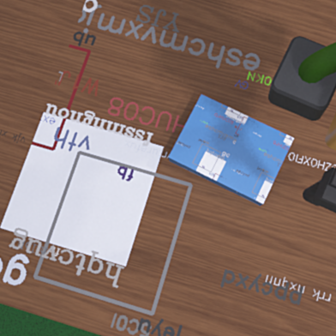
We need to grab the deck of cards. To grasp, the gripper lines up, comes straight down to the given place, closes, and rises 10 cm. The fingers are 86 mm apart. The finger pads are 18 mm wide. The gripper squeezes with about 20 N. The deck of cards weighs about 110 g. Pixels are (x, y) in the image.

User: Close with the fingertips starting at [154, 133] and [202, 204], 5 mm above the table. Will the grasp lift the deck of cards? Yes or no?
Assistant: No
